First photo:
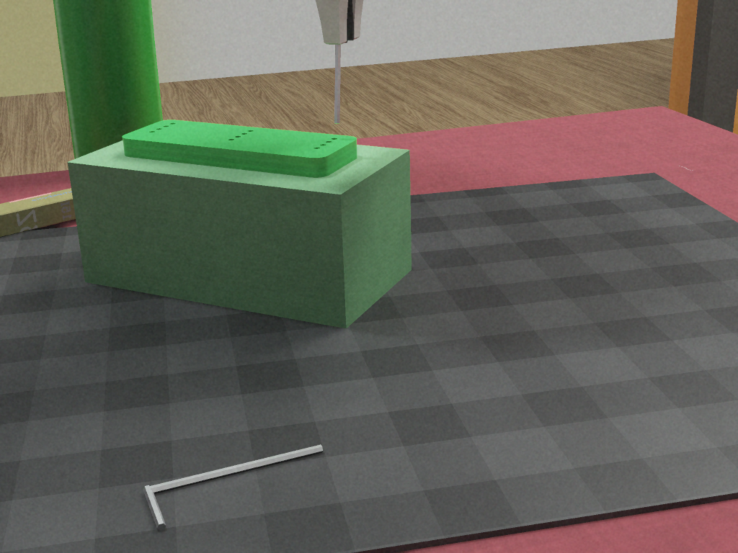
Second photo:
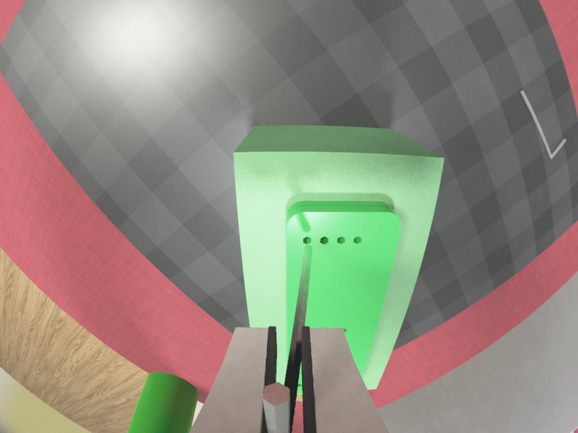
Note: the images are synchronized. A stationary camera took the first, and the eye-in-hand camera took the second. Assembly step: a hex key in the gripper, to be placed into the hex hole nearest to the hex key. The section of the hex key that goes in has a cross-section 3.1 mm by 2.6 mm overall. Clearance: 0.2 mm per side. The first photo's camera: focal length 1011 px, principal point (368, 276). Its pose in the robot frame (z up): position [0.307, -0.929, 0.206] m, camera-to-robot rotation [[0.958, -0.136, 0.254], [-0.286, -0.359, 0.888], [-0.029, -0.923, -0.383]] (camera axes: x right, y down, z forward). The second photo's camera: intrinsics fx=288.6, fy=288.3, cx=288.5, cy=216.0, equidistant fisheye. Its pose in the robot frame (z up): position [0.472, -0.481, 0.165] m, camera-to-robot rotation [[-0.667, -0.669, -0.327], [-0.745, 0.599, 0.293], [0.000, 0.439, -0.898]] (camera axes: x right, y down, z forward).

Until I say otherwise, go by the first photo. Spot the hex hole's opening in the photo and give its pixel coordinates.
(334, 138)
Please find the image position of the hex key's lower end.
(337, 123)
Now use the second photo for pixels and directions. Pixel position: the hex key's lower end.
(308, 248)
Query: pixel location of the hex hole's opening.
(307, 240)
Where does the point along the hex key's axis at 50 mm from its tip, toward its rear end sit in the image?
(291, 382)
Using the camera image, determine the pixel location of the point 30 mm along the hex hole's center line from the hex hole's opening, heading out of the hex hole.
(313, 297)
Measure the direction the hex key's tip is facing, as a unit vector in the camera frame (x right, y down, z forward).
[0.12, -0.44, 0.89]
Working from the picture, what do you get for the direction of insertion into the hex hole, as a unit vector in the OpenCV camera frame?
[0.00, -0.44, 0.90]
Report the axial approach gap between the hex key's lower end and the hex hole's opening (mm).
8.1 mm
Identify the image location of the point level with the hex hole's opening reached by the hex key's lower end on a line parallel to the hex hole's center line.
(307, 235)
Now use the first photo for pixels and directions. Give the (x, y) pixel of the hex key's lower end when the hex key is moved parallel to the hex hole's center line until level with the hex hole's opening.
(337, 139)
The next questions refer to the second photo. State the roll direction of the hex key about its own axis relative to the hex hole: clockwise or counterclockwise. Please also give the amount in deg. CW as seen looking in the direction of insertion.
Hard to tell from this view: somewhere between 18° clockwise and 15° counterclockwise. I'd look again from closer, or from another side.
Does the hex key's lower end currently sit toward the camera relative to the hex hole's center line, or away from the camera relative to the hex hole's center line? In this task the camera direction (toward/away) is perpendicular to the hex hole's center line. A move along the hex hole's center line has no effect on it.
Toward
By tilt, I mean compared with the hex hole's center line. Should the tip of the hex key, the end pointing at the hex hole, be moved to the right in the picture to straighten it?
No
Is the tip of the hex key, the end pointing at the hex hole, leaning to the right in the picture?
Yes
